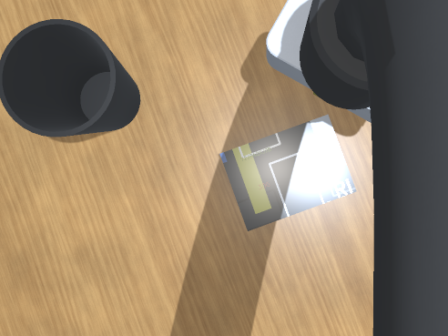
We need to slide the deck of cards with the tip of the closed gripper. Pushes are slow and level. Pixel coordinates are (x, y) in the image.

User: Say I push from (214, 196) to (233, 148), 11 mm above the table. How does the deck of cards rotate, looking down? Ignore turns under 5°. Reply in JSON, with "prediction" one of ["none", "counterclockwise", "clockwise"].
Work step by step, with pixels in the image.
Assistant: In the image, it goes mostly up.
The center of mass is at (287, 172).
The push's line passes left of the center of mass.
Pushing up, left of the center of mass, turns it clockwise.
Answer: {"prediction": "clockwise"}
